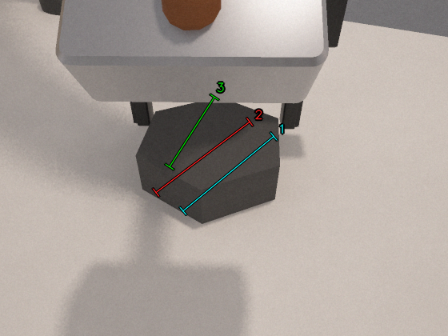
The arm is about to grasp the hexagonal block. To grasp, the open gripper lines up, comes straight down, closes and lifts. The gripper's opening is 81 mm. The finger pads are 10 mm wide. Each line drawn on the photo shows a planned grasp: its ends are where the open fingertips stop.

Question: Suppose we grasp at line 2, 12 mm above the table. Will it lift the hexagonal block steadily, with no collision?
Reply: Yes
